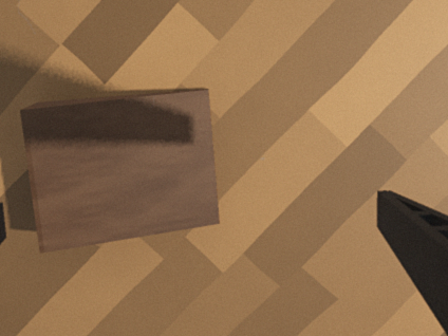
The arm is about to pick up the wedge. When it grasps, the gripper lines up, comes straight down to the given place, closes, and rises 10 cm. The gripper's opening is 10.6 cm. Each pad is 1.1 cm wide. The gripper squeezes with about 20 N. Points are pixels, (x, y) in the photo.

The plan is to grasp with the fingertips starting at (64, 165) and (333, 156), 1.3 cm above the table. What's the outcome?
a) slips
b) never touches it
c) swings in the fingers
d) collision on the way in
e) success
d
